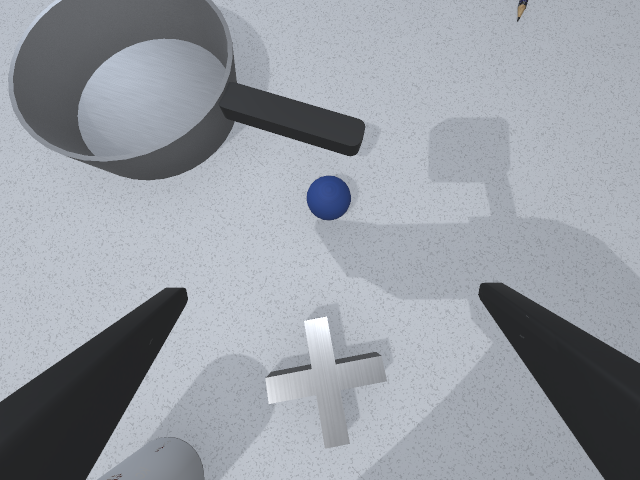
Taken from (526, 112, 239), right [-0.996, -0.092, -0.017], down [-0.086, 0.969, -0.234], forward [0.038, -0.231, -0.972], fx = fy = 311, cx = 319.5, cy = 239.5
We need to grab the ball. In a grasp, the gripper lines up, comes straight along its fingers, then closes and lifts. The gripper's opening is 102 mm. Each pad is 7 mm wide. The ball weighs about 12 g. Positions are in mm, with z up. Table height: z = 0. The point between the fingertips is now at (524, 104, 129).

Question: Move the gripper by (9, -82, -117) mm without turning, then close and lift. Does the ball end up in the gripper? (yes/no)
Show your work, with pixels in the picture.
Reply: Open fingertips: (260, 196) and (391, 193)
Their height above the table: 12 mm
Way in: clear.
The fingers overlap it by 24 mm from their tips.
Width at the pads: 33 mm
Once gripped, the pads press on it head-on.
Weight: about 12 g
Center of mass: (328, 198)
The pads can hold that.
Answer: yes
